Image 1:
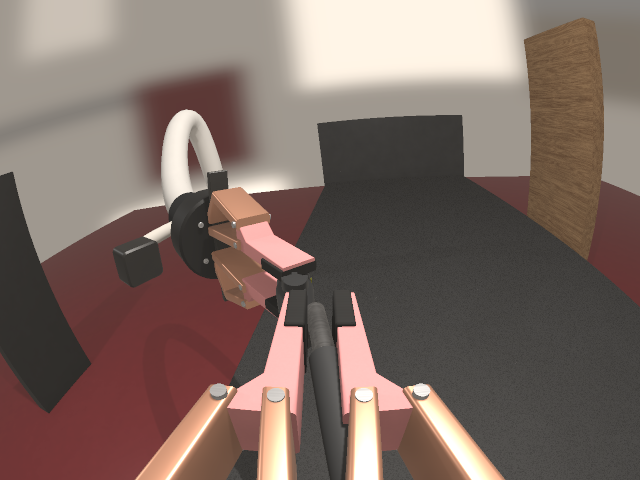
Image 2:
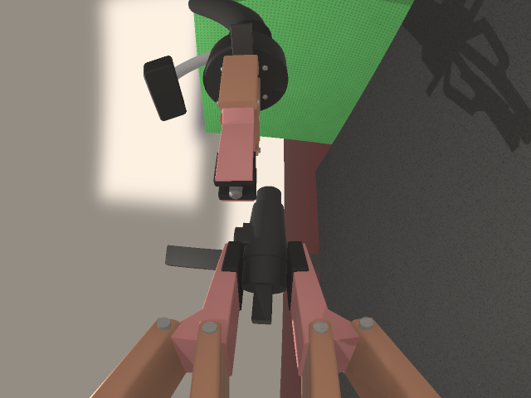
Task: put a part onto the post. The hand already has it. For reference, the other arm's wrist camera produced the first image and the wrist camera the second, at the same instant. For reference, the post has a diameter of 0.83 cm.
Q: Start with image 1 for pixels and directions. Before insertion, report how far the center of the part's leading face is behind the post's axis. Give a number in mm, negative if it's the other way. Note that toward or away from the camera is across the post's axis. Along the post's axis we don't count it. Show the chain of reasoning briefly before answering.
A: Image 1: leading end at [299, 341], post at [314, 307]
Image 2: leading end at [269, 193], post at [235, 196]
Let g be the gap along the axis, d the offset away from image 1's camera, and s the offset to the right in image 1
s ≈ -9.3 mm
In image 1 it looks -14.3 mm out along the axis: 0.57 g - 0.82 d - 0.05 s = -14.3
In image 2 it looks -3.8 mm out along the axis: 0.8 g - 0.02 d + 0.6 s = -3.8
Solving: g = 2.7 mm, d = 19.9 mm
=> 19.9

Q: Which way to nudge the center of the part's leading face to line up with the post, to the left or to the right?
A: Right

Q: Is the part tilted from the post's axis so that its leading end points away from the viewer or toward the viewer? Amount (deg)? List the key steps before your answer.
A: Leading end at [299, 341]
50 mm back along its center line: [294, 285]
If it were straight, that would be at [293, 289]
The difference has a component of 3.7 px toward the viewer
At about 1.39 px/mm, that's 3.7 / 1.39 = 2.7 mm
Its rear end leans asin(2.7 / 50) = 3° that way, so its leading end points away from the viewer
=> Away, 3°

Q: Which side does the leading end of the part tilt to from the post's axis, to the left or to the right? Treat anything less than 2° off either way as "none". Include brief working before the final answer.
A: Leading end at [299, 341]
50 mm back along its center line: [294, 285]
If it were straight, that would be at [293, 289]
The difference has a component of 1.7 px to the right
At about 1.6 px/mm, that's 1.7 / 1.6 = 1.1 mm
Its rear end leans asin(1.1 / 50) = 1° that way, so its leading end points to the left
=> none
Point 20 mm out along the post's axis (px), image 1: [309, 285]
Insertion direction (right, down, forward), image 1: [0.14, 0.36, -0.92]
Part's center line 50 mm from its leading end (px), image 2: [264, 275]
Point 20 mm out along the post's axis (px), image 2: [232, 224]
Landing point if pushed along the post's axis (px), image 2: [269, 189]
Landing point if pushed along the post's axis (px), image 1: [300, 344]

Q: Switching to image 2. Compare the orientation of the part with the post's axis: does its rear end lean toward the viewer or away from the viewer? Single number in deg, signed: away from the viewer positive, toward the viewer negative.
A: 1
